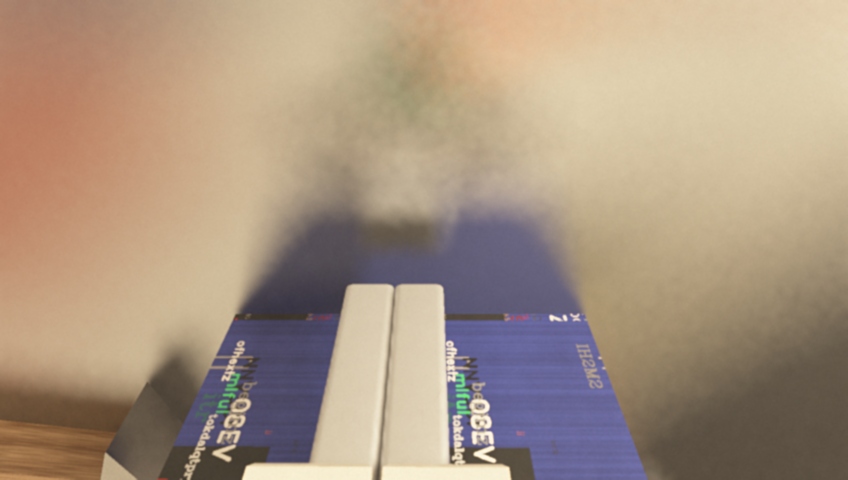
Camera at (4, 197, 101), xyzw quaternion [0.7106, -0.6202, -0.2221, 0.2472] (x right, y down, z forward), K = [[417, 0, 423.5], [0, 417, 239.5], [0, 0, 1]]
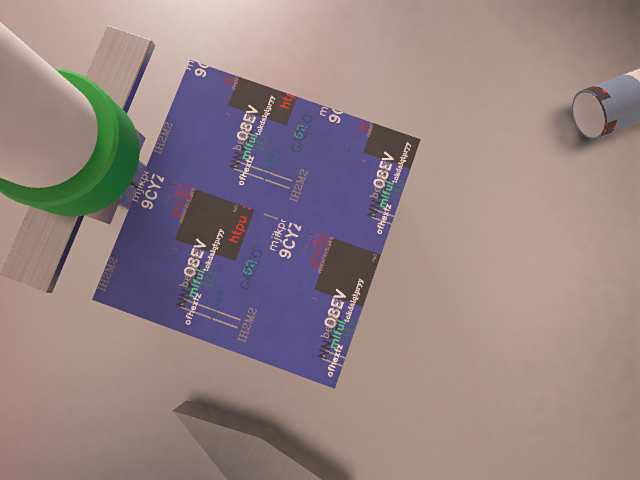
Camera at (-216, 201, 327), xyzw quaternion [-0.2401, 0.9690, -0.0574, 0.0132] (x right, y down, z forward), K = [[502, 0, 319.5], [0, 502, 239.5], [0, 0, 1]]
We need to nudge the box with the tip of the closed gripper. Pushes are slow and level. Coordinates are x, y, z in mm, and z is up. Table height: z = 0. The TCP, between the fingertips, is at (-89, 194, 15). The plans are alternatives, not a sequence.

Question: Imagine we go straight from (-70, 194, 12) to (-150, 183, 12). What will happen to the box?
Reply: It slides along with almost no turn.

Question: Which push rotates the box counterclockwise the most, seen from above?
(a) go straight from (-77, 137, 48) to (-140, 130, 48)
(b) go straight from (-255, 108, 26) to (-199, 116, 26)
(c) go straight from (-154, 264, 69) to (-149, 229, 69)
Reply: (b)

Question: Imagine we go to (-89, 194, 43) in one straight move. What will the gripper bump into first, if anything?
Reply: Nothing

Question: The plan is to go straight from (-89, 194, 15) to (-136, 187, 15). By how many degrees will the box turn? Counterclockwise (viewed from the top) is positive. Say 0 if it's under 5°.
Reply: 0

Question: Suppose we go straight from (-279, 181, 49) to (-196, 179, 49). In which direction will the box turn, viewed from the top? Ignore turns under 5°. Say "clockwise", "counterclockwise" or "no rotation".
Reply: no rotation

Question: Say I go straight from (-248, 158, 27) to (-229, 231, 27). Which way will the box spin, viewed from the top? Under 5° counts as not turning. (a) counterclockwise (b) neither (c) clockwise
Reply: c

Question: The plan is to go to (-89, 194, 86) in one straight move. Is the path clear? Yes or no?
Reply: Yes

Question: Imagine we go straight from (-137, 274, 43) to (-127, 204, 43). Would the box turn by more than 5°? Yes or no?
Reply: Yes
